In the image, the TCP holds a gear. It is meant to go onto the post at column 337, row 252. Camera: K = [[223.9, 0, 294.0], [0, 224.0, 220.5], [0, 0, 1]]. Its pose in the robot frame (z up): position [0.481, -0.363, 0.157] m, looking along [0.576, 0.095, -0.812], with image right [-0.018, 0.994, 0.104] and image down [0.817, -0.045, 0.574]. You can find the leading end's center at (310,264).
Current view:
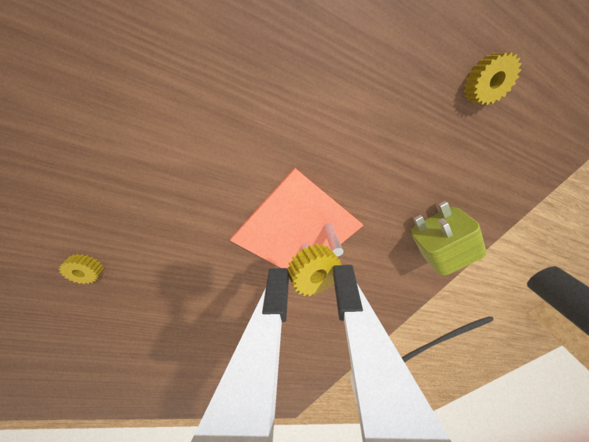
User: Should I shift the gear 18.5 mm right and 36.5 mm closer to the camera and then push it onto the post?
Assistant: No. That move goes the wrong way. Swing the gear's tail end 15.4° left, pivoting on its leading end. Shift the gear 18.5 mm right and 36.5 mm farther from the camera. Then push it straight on.
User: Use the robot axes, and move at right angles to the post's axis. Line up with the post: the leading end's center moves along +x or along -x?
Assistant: +x
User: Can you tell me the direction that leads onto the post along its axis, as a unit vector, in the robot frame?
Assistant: [0.00, 0.00, -1.00]
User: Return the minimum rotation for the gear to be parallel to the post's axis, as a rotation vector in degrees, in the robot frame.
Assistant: [15, 4, 0]
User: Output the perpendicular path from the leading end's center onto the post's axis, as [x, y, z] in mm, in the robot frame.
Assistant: [29.0, 28.9, 0.0]
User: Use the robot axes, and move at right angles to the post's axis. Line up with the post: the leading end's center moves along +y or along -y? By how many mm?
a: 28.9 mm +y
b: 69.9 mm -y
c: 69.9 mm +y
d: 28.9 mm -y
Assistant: a
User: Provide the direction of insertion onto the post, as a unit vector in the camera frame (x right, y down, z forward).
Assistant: [-0.10, -0.57, 0.81]
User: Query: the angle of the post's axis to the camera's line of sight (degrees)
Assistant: 46.2°
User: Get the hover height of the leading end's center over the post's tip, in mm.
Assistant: 38.0 mm
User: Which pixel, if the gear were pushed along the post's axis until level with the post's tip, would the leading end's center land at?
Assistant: (301,223)
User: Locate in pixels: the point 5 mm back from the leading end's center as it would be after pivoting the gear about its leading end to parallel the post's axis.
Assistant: (312,271)
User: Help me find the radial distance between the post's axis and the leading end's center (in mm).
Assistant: 40.9 mm
